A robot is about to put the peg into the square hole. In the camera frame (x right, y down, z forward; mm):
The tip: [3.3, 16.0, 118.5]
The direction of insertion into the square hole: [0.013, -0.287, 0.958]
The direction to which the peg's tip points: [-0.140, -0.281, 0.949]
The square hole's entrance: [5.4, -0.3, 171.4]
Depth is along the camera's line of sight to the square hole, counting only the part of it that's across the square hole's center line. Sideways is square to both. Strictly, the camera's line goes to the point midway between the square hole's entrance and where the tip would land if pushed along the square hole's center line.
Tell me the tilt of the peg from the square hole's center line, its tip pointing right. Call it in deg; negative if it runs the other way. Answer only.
-9
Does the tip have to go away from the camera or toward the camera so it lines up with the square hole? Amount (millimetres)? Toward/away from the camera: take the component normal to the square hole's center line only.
0 mm
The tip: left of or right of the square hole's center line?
left
